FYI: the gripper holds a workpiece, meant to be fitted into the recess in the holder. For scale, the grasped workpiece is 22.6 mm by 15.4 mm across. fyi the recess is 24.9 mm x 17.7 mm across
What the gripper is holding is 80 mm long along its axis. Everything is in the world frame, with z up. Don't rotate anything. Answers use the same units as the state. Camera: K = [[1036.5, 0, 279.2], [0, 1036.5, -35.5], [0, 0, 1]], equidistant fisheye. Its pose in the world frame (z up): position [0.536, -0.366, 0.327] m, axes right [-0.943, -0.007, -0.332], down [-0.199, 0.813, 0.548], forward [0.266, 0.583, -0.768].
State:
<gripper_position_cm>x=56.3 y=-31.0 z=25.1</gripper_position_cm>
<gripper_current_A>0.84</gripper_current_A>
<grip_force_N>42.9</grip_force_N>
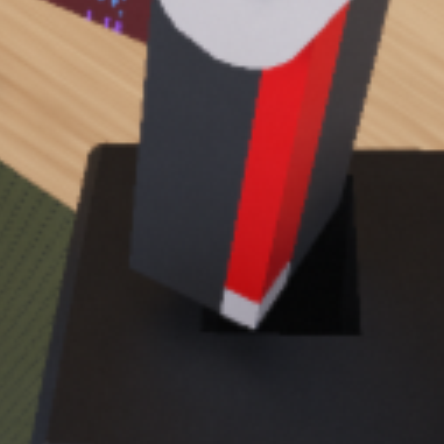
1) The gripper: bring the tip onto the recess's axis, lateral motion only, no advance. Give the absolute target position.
x=55.9 y=-31.0 z=24.8
